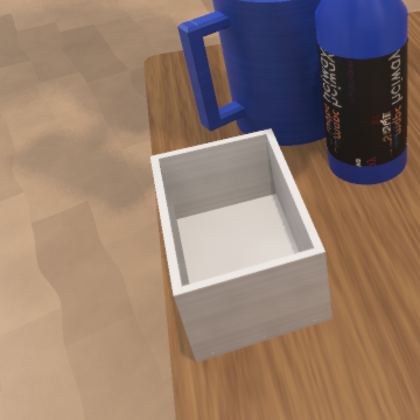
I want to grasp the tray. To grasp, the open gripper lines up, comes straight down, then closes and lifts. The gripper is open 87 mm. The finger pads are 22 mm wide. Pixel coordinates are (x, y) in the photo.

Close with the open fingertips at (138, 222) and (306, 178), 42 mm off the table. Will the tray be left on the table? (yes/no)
no
